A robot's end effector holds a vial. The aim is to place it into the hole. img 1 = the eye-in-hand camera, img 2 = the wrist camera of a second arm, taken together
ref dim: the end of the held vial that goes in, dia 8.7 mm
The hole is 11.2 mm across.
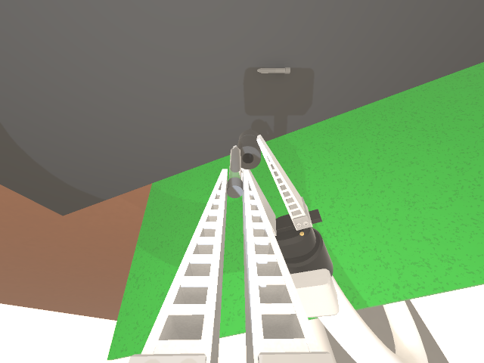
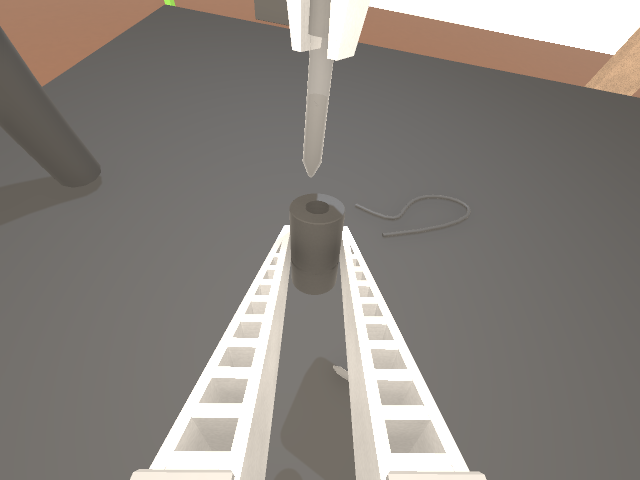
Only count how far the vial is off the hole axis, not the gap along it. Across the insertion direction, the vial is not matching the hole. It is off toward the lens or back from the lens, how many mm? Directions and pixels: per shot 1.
Toward the lens, 11.8 mm.

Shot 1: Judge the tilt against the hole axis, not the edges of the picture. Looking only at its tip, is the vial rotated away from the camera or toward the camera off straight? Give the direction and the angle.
Toward the camera, 2°

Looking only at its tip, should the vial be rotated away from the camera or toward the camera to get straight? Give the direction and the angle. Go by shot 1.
Away from the camera, 2°

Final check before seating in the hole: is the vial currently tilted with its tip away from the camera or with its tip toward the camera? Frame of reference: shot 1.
It is tilted with its tip 2° toward the camera.

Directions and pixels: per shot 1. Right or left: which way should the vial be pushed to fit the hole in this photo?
It should be pushed to the right.

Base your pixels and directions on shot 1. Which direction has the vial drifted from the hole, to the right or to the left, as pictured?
It has drifted to the left.

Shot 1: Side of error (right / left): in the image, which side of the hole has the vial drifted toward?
Left

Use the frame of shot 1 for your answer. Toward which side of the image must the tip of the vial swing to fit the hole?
Right

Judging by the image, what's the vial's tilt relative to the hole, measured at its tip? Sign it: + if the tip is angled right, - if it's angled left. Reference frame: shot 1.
-5°
